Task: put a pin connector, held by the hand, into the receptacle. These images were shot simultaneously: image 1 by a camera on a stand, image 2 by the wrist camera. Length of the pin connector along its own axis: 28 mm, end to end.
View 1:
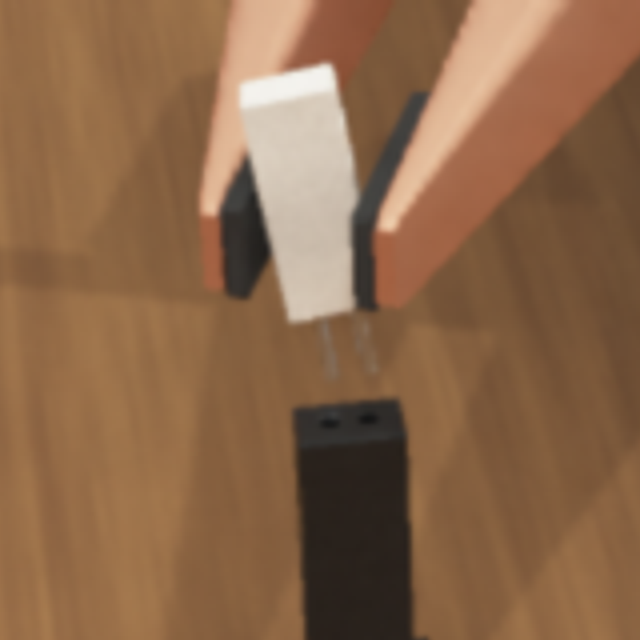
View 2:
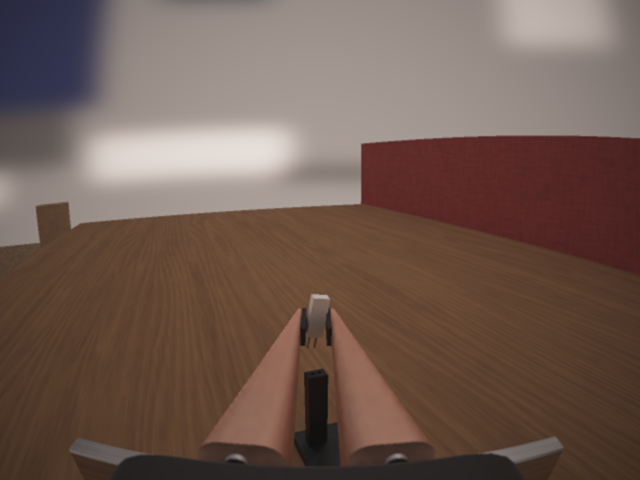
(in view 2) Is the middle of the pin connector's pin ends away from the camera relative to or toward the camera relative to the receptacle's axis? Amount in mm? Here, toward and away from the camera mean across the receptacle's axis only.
away, 7.9 mm
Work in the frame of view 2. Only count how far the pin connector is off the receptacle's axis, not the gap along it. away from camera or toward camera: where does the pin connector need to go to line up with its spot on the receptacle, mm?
toward camera, 7.9 mm
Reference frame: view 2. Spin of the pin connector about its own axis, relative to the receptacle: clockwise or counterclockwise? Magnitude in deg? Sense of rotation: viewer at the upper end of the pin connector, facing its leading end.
Can't tell exactly from this view: probably between 22° clockwise and 8° counterclockwise. A closer look or another angle would help.
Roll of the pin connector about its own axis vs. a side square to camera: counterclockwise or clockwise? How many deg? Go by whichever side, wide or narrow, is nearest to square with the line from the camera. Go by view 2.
Unclear from this view: probably between 17° clockwise and 26° counterclockwise. A closer look or another angle would help.
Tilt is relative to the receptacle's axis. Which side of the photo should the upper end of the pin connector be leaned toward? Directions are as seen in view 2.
The left.
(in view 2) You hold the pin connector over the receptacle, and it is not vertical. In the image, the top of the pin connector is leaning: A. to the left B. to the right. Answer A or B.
B
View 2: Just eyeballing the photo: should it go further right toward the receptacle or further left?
It should go further right.
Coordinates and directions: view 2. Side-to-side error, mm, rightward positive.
-2.5 mm
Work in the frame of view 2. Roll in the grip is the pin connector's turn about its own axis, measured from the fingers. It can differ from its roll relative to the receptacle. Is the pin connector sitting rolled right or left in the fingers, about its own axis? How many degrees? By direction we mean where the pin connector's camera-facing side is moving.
Unclear from this view: probably between 9° right and 39° right. I'd look again from closer, or from another side.
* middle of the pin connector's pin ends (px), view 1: (351, 374)
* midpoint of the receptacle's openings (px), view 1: (349, 419)
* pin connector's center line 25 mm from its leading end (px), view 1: (291, 114)
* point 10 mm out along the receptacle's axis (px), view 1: (345, 324)
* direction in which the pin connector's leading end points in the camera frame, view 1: [0.23, 0.76, 0.61]
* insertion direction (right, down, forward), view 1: [0.06, 0.73, 0.68]
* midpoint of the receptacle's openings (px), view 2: (316, 373)
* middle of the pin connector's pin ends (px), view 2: (310, 347)
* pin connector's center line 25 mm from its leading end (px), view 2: (319, 301)
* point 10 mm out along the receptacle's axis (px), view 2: (315, 355)
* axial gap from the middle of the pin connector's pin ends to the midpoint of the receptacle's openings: 10.0 mm
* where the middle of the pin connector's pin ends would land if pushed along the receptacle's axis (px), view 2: (310, 364)
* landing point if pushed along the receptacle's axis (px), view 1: (355, 468)
